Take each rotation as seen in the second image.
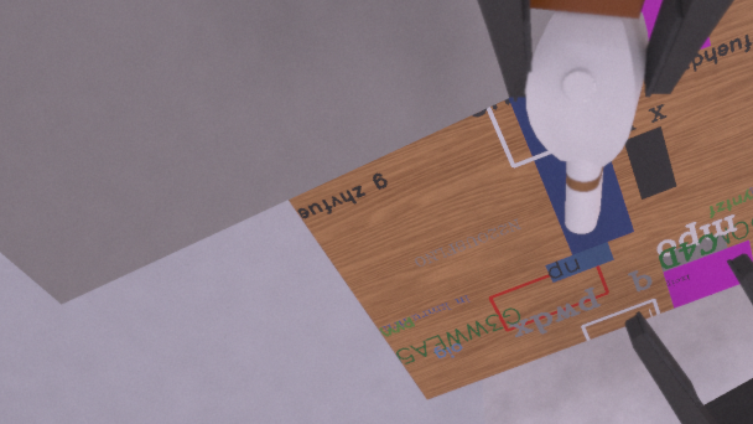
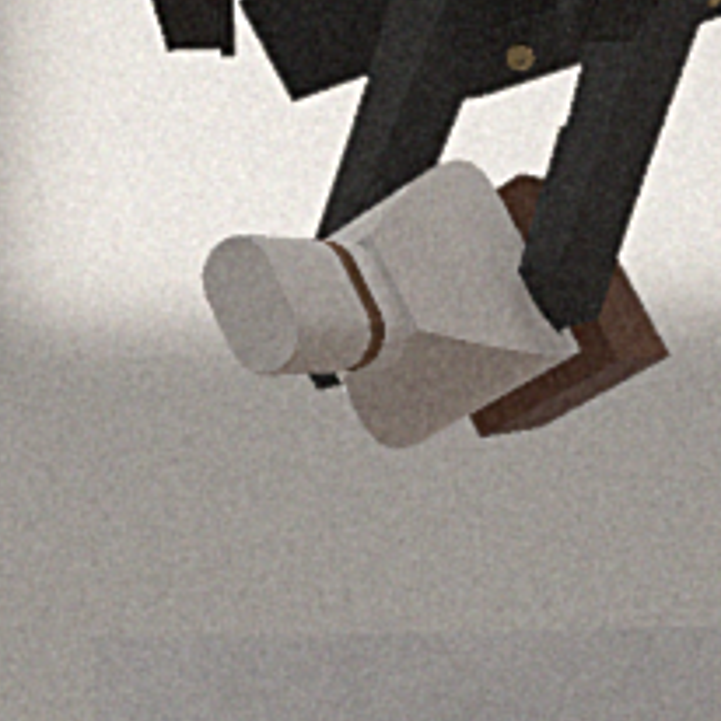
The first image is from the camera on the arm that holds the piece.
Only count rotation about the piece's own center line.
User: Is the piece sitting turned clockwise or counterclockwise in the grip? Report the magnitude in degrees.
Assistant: counterclockwise, 15°
